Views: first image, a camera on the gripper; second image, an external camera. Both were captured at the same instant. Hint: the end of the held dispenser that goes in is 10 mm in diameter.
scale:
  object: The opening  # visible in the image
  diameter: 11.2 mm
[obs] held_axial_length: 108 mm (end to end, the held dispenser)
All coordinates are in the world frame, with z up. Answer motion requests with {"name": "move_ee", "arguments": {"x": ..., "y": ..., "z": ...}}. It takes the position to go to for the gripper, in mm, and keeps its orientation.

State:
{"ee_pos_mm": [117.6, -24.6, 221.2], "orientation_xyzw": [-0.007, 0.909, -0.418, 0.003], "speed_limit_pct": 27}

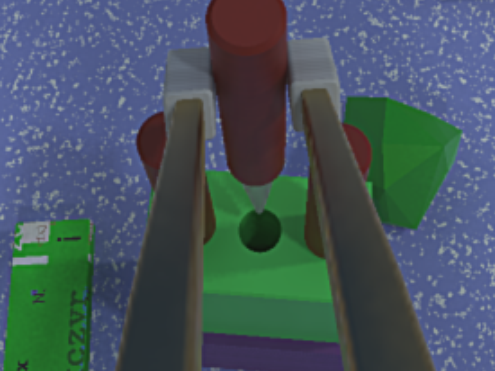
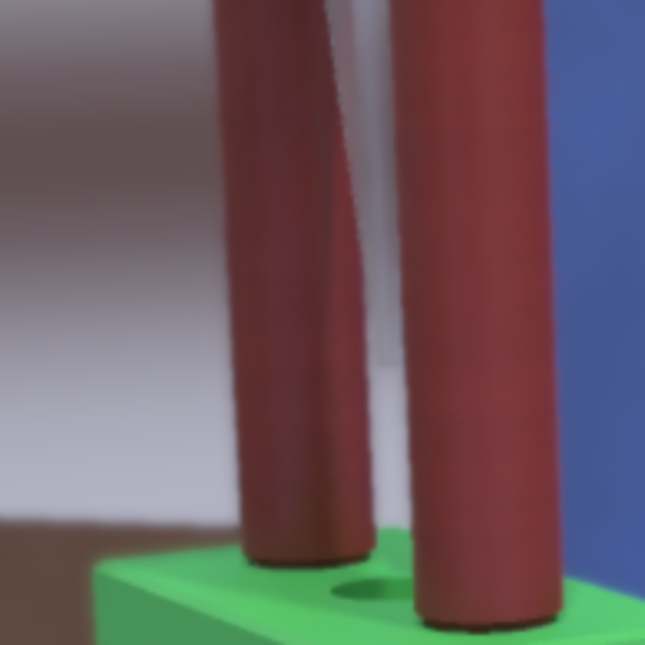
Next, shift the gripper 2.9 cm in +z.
{"name": "move_ee", "arguments": {"x": 117.6, "y": -24.6, "z": 250.2}}
